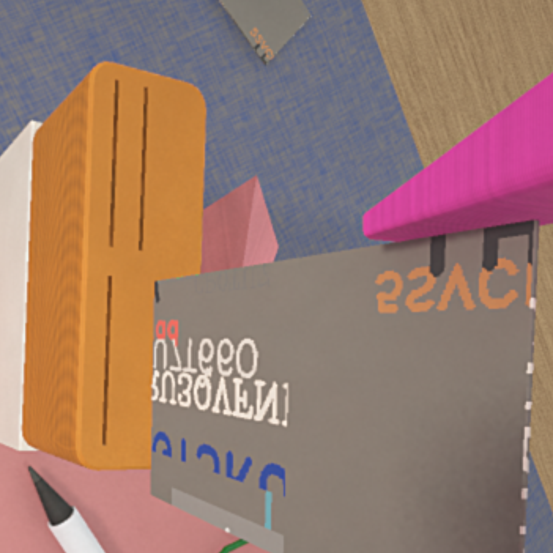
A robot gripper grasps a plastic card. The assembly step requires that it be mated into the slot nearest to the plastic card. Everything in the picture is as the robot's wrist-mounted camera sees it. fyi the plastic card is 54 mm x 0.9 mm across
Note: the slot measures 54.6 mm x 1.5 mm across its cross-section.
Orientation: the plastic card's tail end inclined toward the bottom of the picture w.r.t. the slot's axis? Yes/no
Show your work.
Leading end at [153, 388]
50 mm back along its center line: [301, 412]
If it were straight, that would be at [301, 398]
The difference has a component of 14.4 px toward the bottom of the picture
At about 5.72 px/mm, that's 14.4 / 5.72 = 2.5 mm
Its tail end leans asin(2.5 / 50) = 3° that way, so its leading end points toward the top of the picture
Answer: yes

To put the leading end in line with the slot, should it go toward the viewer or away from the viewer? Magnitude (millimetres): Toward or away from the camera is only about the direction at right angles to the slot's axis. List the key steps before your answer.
Leading end at [153, 388], slot at [107, 360]
Gap along the axis ≈ 41.1 mm
Pushed straight in, it lands at [86, 384]
Its miss has a component of 20.6 px toward the viewer
Scale that way ≈ 2.83 px/mm
Offset = 20.6 / 2.83 = 7.3 mm
Answer: away, 7.3 mm

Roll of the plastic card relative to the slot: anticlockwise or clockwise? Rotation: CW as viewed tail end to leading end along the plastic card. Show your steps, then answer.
Across its leading end, its midline runs from [151, 489] to [155, 286]
Matched to the slot, that would run from [147, 489] to [159, 287]
So it's rolled about 3° anticlockwise
Answer: anticlockwise

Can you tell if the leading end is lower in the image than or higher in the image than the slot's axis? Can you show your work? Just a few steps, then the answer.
Leading end at [153, 388], slot at [107, 360]
Gap along the axis ≈ 41.1 mm
Pushed straight in, it lands at [86, 384]
Its miss has a component of 24.4 px toward the bottom of the picture
Scale that way ≈ 3.13 px/mm
Offset = 24.4 / 3.13 = 7.8 mm
Answer: lower
